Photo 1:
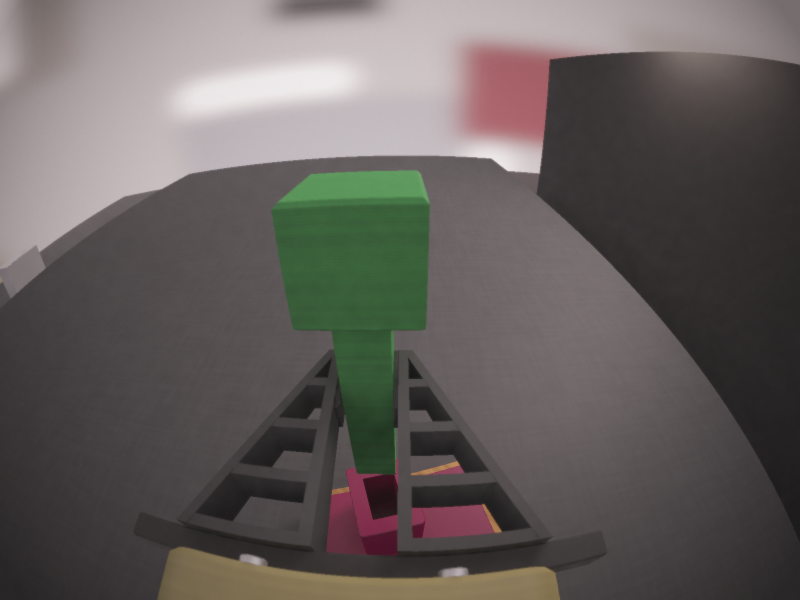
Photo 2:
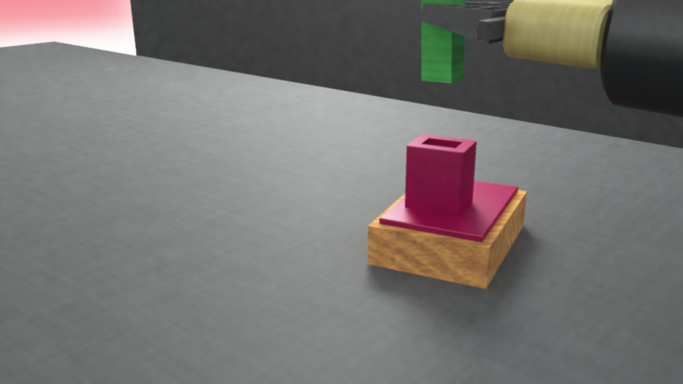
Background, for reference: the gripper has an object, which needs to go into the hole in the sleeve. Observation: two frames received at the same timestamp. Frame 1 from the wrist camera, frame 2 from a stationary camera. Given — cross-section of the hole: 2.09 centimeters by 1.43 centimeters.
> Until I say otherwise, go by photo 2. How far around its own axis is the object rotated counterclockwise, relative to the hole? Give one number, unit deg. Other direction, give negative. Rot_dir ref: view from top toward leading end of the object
-15

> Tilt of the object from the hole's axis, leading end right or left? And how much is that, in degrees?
2° right

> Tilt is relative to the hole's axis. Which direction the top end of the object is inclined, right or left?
It is inclined to the left.

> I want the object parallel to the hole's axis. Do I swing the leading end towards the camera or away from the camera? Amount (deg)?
1° away

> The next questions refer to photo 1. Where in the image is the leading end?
(377, 450)

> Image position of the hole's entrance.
(383, 495)

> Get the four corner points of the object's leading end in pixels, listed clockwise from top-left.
(361, 428), (396, 429), (395, 474), (356, 473)

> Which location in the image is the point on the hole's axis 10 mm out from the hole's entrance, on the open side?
(382, 485)

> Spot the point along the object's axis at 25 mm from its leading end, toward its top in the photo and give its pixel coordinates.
(372, 404)

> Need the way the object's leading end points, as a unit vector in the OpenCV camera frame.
[0.01, 0.85, 0.52]

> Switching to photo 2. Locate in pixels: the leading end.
(442, 80)

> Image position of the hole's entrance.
(441, 142)

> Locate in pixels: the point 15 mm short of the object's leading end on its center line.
(442, 53)

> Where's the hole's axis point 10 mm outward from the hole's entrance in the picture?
(442, 126)

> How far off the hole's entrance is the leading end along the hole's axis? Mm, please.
36.7 mm

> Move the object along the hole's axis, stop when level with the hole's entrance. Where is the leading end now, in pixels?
(439, 142)

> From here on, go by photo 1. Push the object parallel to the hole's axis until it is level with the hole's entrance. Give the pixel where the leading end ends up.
(382, 493)
